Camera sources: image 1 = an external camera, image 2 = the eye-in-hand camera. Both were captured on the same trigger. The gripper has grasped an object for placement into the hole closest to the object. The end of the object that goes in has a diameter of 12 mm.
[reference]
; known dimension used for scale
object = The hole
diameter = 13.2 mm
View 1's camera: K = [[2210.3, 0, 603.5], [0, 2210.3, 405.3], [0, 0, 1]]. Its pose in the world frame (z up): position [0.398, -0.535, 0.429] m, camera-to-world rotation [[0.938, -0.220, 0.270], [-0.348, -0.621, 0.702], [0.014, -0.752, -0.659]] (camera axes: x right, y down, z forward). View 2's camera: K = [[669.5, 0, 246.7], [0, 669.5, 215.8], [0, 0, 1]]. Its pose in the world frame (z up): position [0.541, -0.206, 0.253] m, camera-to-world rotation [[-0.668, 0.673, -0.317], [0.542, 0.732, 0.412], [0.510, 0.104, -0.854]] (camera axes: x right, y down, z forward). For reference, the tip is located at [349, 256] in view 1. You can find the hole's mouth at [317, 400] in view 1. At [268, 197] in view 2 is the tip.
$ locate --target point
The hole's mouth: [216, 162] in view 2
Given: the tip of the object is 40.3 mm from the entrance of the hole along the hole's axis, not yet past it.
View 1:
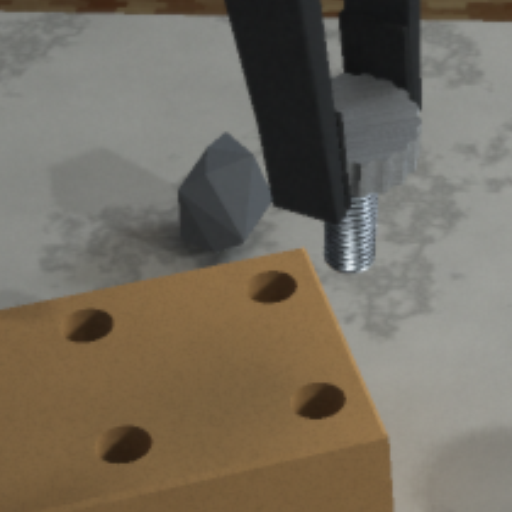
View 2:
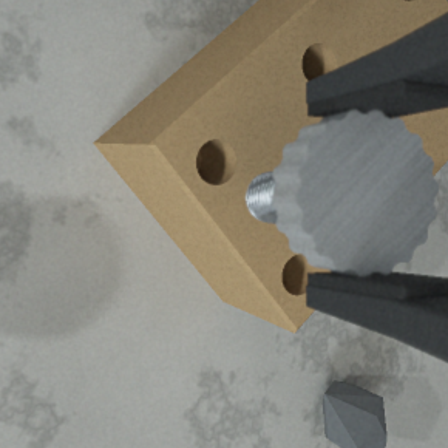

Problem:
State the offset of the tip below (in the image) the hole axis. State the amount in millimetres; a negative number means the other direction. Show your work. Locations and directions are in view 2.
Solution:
Tip at [268, 197], hole at [216, 162]
Gap along the axis ≈ 40.3 mm
Pushed straight in, it lands at [191, 186]
Its miss has a component of 26.4 px down in the image
Scale that way ≈ 3.53 px/mm
Offset = 26.4 / 3.53 = 7.5 mm
=> +7.5
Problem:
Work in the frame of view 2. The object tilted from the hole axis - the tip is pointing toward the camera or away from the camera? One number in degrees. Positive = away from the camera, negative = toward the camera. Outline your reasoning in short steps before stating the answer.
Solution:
Tip at [268, 197]
30 mm back along its center line: [334, 194]
If it were straight, that would be at [352, 210]
The difference has a component of 18.5 px toward the camera
At about 4.12 px/mm, that's 18.5 / 4.12 = 4.5 mm
Its back end leans asin(4.5 / 30) = 9° that way, so its tip points away from the camera
=> +9
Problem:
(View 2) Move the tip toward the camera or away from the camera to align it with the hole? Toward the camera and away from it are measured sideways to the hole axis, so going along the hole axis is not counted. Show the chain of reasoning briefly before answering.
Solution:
View 2: tip at [268, 197], hole at [216, 162]
View 1: tip at [349, 256], hole at [317, 400]
Let g be the gap along the axis, d the offset away from view 2's camera, and s the offset downward in view 2
s ≈ 7.5 mm
In view 2 it looks 12.4 mm out along the axis: 0.47 g + 0.88 d - 0.04 s = 12.4
In view 1 it looks 31.8 mm out along the axis: 0.76 g + 0.38 d + 0.53 s = 31.8
Solving: g = 40.1 mm, d = -7.0 mm
=> away
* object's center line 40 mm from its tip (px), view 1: [353, 125]
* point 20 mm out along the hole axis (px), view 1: [311, 335]
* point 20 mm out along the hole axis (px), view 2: [252, 165]
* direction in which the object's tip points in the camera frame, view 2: [-0.38, -0.01, 0.92]
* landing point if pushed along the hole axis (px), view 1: [359, 391]
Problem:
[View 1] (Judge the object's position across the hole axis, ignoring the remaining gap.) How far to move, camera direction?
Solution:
2.1 mm toward the camera.
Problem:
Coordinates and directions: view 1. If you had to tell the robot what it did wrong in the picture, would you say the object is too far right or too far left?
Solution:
I'd say it's too far right.
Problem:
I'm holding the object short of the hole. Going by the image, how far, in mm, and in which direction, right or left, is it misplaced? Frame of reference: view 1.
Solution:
10.1 mm, right
